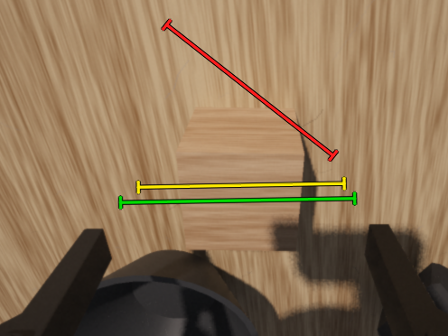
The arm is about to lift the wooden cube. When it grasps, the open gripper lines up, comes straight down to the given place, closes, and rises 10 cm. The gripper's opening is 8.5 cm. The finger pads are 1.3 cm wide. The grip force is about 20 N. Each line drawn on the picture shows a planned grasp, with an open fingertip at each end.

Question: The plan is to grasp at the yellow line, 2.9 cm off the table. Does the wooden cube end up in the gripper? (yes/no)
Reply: yes
